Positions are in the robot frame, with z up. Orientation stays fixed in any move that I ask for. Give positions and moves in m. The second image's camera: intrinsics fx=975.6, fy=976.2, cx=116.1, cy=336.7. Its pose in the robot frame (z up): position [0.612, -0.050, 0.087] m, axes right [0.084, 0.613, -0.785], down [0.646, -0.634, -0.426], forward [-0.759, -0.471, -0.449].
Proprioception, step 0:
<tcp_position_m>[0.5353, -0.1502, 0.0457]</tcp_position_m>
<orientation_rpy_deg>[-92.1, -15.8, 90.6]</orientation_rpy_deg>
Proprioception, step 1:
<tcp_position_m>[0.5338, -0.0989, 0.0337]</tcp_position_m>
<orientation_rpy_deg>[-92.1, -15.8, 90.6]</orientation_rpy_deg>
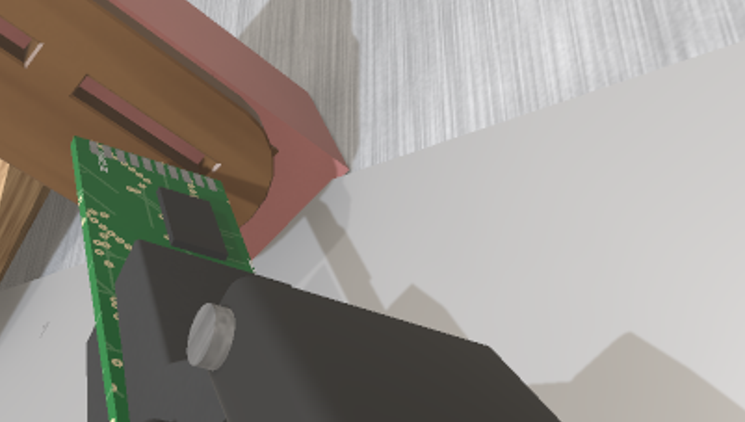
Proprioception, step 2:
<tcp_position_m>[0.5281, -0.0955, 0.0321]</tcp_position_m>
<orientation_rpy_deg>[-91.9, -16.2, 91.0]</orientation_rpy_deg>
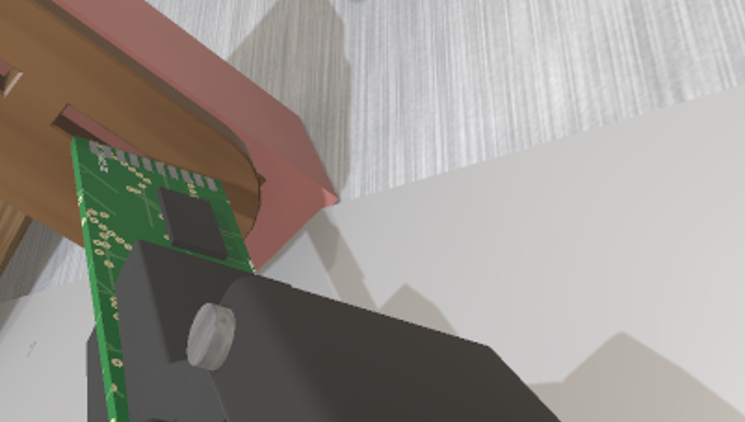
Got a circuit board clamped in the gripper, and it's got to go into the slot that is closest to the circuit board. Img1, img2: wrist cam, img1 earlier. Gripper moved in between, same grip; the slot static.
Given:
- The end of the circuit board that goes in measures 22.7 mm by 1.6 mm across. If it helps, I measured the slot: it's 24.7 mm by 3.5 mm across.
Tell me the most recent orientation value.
[-91.9, -16.2, 91.0]
